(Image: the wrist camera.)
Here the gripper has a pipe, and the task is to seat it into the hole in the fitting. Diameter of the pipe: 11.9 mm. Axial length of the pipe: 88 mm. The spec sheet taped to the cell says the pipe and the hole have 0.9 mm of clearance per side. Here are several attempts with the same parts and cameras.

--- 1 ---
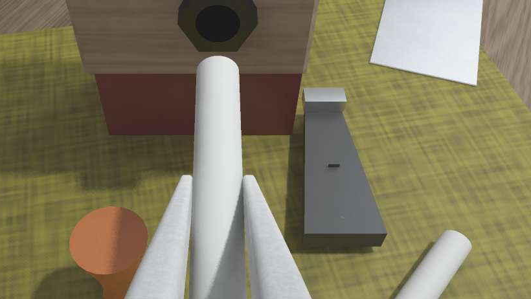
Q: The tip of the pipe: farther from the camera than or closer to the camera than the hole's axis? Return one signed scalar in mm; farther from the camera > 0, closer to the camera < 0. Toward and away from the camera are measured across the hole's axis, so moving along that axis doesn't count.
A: 0.0
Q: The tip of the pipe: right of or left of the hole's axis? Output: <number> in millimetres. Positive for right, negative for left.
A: 0.0
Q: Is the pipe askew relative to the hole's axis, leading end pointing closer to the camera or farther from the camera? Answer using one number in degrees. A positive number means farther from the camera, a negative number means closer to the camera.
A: 0
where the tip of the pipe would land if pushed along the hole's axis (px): (217, 24)

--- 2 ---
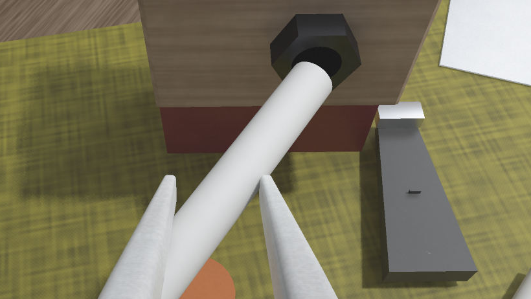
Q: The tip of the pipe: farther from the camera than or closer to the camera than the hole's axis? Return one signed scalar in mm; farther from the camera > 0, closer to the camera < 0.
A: -1.0
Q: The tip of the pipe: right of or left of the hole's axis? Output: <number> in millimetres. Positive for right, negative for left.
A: -1.6
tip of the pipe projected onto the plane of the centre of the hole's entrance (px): (310, 63)

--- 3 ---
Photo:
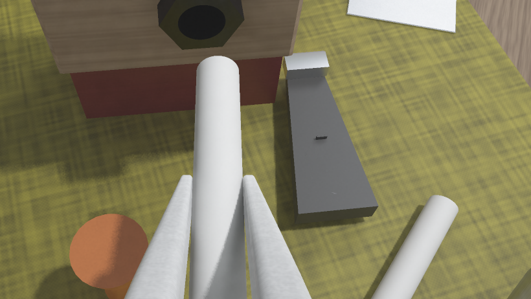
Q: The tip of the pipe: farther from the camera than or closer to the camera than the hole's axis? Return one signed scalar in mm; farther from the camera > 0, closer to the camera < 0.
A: 4.6
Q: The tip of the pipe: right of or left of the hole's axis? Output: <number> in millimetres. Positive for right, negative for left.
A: 2.7
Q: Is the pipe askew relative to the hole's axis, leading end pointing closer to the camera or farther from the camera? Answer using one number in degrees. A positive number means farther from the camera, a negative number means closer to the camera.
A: 10
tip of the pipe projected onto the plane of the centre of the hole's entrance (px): (212, 32)

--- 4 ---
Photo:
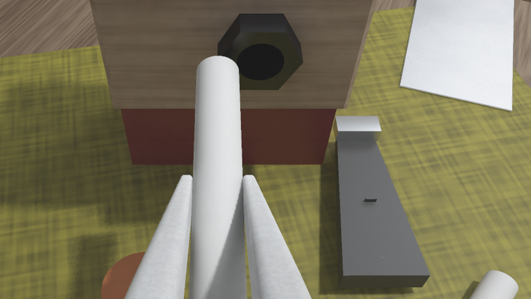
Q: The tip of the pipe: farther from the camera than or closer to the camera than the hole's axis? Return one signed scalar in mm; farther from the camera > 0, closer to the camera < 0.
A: -1.1
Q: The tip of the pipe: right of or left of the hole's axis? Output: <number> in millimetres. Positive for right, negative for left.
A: -12.1
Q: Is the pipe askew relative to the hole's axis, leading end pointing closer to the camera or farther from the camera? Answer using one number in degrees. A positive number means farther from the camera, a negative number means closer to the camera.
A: 0
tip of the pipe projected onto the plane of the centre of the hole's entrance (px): (217, 61)

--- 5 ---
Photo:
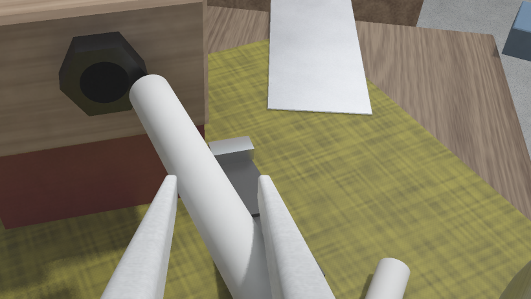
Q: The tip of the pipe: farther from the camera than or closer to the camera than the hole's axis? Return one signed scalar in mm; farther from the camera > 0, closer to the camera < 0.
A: 4.2
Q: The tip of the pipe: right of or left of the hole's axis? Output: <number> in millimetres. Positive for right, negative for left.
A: 11.5
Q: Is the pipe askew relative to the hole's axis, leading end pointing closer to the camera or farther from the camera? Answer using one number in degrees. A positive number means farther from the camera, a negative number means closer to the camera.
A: -1
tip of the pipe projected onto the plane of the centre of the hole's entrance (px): (148, 87)

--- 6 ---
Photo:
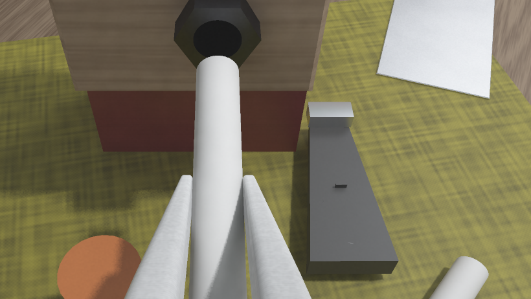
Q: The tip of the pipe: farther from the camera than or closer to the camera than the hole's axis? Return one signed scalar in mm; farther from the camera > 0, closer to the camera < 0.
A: 5.2
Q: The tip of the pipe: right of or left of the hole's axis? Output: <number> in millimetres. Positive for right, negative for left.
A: 0.0
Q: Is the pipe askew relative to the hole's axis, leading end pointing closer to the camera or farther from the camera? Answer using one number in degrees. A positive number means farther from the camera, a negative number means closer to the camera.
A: 0
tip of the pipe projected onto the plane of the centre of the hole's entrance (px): (217, 54)
